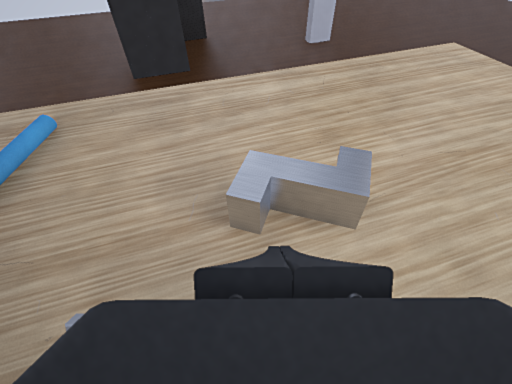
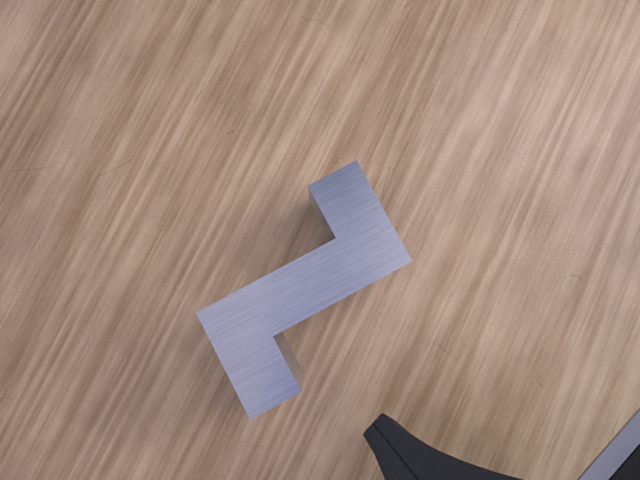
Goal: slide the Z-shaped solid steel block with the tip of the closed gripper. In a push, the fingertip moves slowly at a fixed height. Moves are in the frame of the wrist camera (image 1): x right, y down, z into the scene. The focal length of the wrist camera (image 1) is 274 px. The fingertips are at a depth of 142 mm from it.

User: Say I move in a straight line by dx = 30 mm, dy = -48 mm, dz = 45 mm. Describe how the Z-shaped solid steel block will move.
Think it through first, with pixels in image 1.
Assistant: The push goes from (279, 258) to (318, 172).
In image 1, it goes mostly up.
The center of mass is at (301, 188). Projected to the push's height, it's at (302, 181).
The push's line passes right of the center of mass.
Pushing up, right of the center of mass, turns it counterclockwise.
Answer: It slides, and turns counterclockwise by about 20° (seen from above).
